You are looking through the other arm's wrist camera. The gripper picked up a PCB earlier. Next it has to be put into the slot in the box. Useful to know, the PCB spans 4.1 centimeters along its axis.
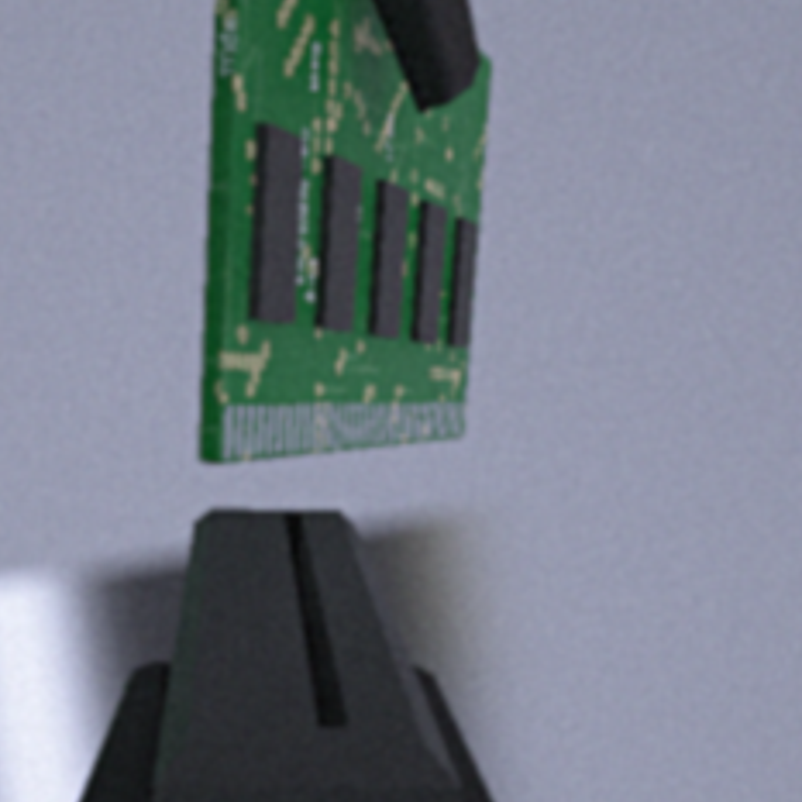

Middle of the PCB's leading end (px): [363, 447]
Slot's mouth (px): [307, 589]
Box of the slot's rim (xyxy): [283, 513, 349, 722]
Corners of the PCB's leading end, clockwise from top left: [205, 462], [446, 437], [460, 438], [226, 463]
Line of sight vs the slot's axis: 76 degrees
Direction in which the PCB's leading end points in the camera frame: [-0.04, 0.97, 0.22]
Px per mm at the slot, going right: 11.4
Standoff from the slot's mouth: 0.0109 m
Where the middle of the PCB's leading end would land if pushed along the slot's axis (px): [358, 562]
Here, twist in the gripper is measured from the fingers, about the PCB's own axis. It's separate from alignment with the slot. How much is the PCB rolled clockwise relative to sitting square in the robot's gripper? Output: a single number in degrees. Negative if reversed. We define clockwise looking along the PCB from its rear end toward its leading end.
-32
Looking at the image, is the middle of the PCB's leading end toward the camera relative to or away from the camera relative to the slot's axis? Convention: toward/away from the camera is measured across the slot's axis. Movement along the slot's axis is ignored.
Away
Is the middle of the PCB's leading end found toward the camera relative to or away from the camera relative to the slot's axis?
Away
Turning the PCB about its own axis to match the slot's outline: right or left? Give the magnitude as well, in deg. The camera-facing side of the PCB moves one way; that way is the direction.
23 degrees right
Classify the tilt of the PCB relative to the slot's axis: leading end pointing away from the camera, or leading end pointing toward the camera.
Toward
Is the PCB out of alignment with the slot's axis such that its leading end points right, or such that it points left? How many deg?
1 degree left
